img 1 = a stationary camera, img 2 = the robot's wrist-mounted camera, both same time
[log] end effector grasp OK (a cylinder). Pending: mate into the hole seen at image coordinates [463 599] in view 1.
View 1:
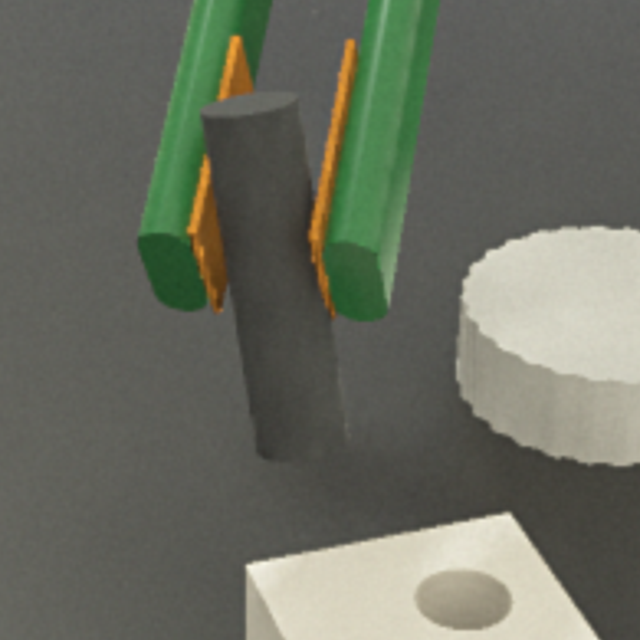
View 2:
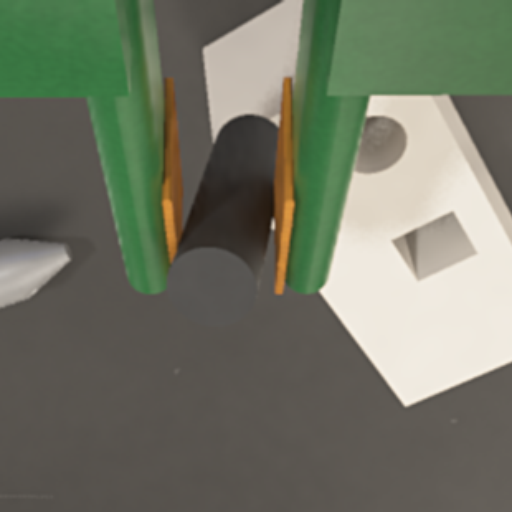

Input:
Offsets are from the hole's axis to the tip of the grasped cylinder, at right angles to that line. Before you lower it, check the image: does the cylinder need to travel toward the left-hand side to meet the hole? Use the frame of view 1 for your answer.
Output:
No
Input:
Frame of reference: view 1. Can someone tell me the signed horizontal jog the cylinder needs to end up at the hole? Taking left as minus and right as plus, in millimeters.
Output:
+17.8 mm
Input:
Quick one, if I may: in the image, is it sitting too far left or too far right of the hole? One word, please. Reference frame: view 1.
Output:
left
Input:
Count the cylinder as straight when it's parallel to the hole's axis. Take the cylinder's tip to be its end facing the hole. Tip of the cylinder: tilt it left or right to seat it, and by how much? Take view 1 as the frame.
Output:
Left by 10°
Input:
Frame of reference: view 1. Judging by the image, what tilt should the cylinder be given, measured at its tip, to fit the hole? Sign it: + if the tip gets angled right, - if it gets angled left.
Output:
-10°
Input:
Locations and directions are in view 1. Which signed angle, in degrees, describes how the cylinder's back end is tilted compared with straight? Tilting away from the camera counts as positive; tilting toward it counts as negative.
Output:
+13°
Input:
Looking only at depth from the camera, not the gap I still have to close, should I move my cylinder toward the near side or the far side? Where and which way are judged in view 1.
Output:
Toward the near side.
